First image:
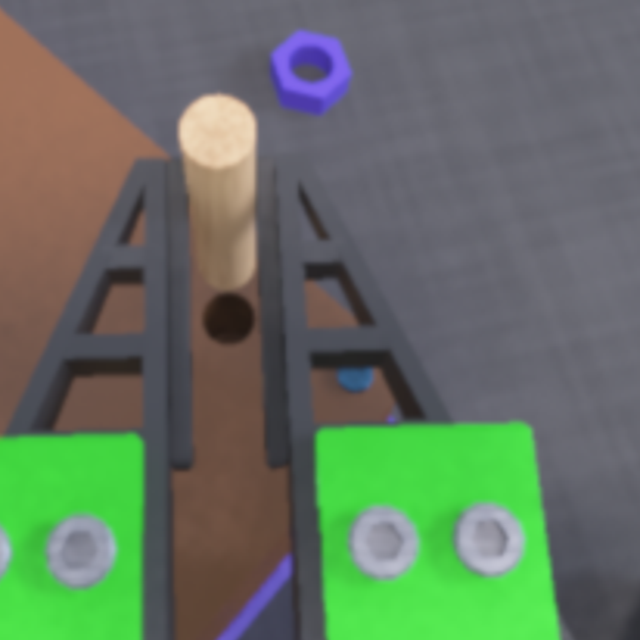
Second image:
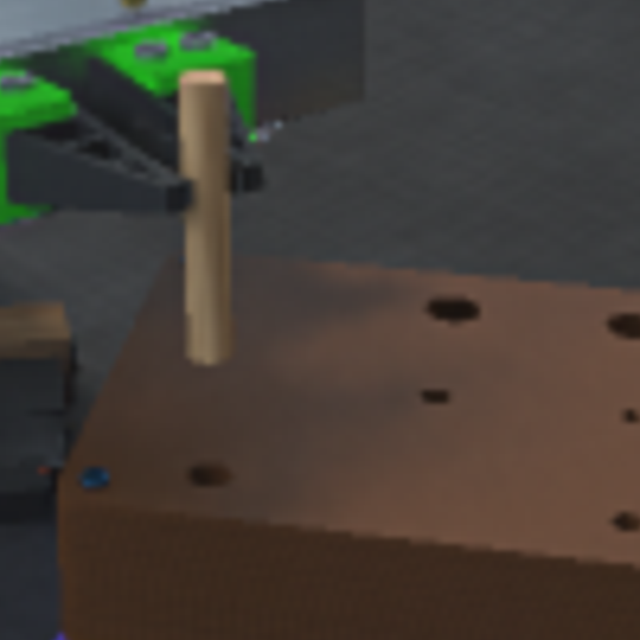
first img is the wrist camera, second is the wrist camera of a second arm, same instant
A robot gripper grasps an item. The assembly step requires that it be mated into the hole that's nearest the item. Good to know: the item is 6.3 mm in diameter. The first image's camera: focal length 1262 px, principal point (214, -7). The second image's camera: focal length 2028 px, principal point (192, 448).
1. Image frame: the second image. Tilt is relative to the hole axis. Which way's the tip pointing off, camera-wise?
Toward the camera.

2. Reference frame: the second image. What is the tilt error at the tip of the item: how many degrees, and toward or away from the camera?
4° toward the camera
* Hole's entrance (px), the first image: (228, 318)
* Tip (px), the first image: (226, 261)
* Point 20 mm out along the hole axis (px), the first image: (226, 263)
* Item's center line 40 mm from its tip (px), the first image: (217, 132)
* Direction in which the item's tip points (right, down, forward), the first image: [0.03, 0.46, 0.89]
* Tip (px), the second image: (210, 354)
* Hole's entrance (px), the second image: (209, 475)
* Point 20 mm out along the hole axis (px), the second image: (211, 356)
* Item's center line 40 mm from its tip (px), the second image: (202, 80)
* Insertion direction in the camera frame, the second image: [-0.01, 0.85, 0.52]
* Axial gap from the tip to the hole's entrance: 20.4 mm
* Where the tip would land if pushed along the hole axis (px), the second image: (209, 475)
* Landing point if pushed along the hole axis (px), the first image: (229, 318)

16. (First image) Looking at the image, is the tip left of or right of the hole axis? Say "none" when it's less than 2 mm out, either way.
none
